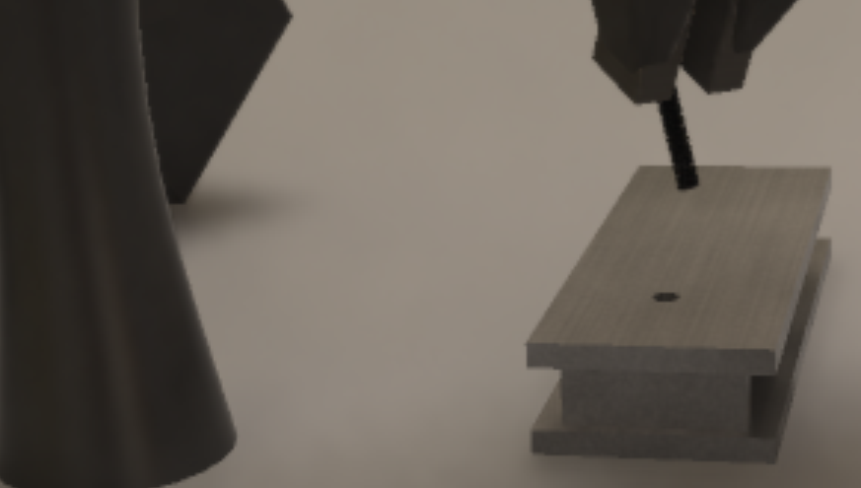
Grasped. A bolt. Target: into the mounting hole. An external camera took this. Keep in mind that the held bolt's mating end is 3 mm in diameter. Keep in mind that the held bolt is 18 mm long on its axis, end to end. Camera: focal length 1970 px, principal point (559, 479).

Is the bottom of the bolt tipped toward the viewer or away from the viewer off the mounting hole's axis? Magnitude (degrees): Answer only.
toward, 5°

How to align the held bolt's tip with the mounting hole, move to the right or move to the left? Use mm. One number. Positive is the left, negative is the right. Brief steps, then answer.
Bottom at (689, 187), mounting hole at (665, 297)
Gap along the axis ≈ 13.6 mm
Pushed straight in, it lands at (691, 294)
Its miss has a component of 25.3 px to the right
Scale that way ≈ 8.09 px/mm
Offset = 25.3 / 8.09 = 3.1 mm
So: 3.1
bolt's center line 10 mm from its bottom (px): (669, 107)
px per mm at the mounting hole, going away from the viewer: 2.6
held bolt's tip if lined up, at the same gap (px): (663, 190)
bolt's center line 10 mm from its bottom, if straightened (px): (687, 105)
